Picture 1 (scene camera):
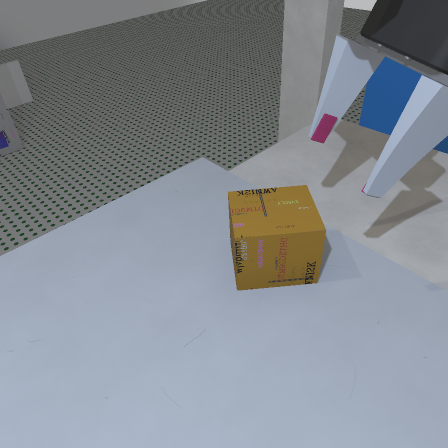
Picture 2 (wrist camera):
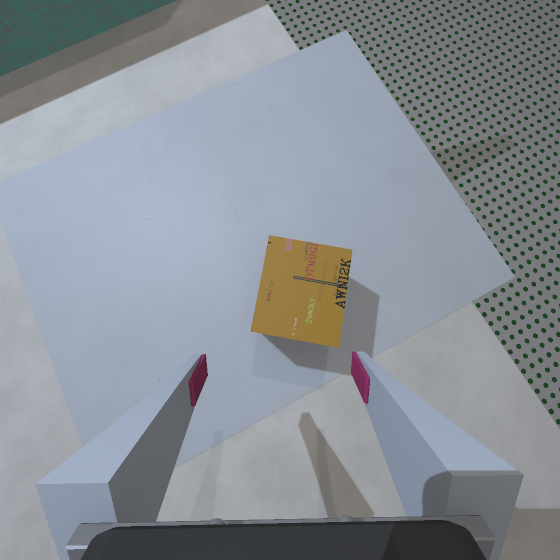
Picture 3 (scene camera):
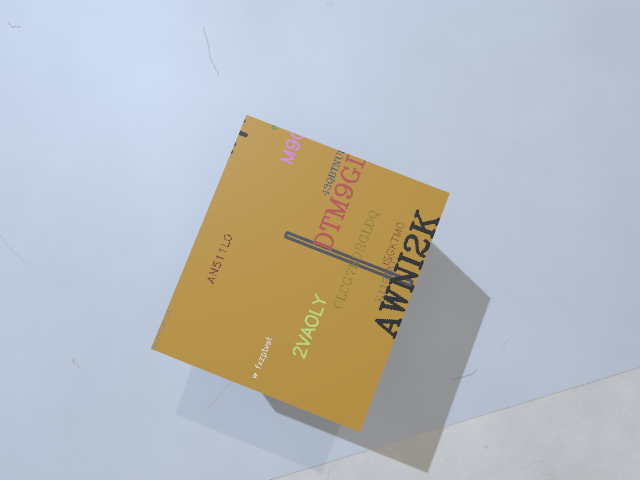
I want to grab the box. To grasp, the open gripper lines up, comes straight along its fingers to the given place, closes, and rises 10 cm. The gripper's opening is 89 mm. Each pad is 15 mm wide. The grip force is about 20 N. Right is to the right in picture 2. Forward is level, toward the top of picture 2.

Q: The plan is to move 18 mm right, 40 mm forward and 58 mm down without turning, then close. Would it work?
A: Yes

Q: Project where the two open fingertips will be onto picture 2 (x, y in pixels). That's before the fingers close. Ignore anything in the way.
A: (248, 306) and (352, 304)

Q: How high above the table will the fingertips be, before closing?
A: 67 mm

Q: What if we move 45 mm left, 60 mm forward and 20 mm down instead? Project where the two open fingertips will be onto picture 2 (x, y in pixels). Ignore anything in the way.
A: (157, 275) and (279, 273)

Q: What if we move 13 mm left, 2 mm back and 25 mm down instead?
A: (198, 362) and (324, 360)

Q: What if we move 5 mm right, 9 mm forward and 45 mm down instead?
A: (229, 345) and (342, 343)

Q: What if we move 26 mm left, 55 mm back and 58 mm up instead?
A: (85, 543) and (329, 538)

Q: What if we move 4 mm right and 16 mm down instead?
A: (219, 361) and (350, 358)

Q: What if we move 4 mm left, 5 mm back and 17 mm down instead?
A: (206, 368) and (338, 366)
